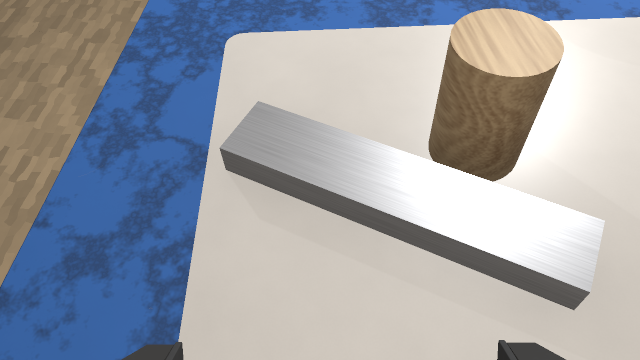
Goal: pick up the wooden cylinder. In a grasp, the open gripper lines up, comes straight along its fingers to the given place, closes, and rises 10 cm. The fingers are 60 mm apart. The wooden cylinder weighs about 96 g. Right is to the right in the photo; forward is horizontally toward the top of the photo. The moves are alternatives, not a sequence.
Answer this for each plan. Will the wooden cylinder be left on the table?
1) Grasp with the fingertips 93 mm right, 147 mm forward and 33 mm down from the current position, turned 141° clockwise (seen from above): Yes.
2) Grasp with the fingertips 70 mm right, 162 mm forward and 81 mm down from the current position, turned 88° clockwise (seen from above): No.
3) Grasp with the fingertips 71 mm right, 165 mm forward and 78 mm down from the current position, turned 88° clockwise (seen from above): No.
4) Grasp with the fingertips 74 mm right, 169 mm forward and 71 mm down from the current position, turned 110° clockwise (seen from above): No.
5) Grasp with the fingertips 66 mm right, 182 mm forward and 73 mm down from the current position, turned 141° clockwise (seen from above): Yes.
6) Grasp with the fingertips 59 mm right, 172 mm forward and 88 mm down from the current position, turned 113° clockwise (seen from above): Yes.
